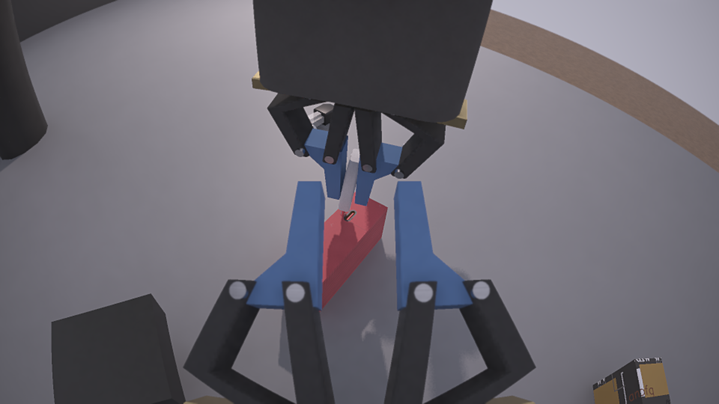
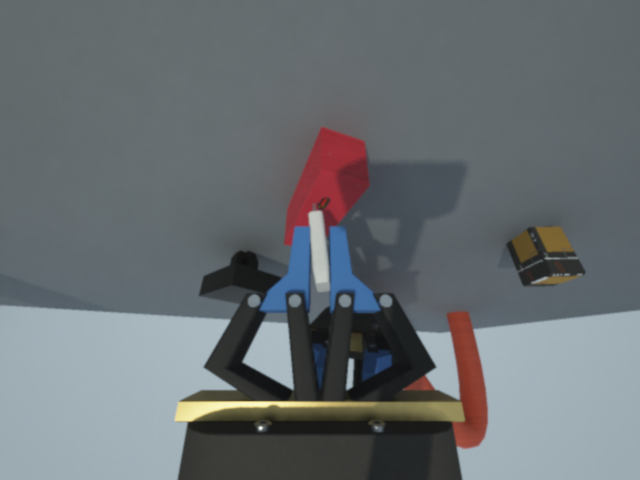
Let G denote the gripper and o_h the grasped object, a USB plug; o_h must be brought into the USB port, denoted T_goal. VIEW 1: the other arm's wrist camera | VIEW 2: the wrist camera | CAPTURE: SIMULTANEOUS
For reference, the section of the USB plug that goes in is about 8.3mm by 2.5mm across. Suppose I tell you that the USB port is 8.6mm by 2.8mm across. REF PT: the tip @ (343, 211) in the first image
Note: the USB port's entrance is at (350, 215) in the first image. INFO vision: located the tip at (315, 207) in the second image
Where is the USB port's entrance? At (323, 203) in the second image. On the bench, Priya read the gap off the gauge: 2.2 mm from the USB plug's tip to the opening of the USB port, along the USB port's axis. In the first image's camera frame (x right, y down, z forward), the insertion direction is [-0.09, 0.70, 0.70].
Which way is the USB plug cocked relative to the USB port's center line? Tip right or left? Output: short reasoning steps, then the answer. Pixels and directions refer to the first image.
Tip at (343, 211)
30 mm back along its center line: (352, 171)
If it were straight, that would be at (346, 172)
The difference has a component of 6.0 px right
At about 1.92 px/mm, that's 6.0 / 1.92 = 3.1 mm
Its back end leans asin(3.1 / 30) = 6° that way, so its tip points left
Answer: Left

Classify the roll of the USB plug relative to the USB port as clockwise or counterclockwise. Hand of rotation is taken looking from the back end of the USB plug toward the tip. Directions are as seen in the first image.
Counterclockwise

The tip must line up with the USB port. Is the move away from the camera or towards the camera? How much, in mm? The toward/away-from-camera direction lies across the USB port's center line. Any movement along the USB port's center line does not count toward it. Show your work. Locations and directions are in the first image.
The first image: tip at (343, 211), USB port at (350, 215)
The second image: tip at (315, 207), USB port at (323, 203)
Let g be the gap along the axis, d the offset away from the first image's camera, and s the offset to the right in the first image
s ≈ -4.2 mm
In the first image it looks 1.6 mm out along the axis: 0.68 g + 0.73 d + 0.01 s = 1.6
In the second image it looks 2.1 mm out along the axis: 0.8 g - 0.59 d - 0.1 s = 2.1
Solving: g = 2.2 mm, d = 0.2 mm
Answer: Towards, 0.2 mm
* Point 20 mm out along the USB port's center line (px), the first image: (352, 190)
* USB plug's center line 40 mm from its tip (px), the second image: (323, 285)
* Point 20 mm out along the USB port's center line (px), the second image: (323, 239)
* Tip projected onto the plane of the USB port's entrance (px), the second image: (315, 204)
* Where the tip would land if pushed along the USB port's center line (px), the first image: (343, 214)

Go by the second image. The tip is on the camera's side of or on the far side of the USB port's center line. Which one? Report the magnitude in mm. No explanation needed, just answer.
Far side, 0.6 mm

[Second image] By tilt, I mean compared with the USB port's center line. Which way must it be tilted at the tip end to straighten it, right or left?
right

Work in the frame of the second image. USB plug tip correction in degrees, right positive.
6
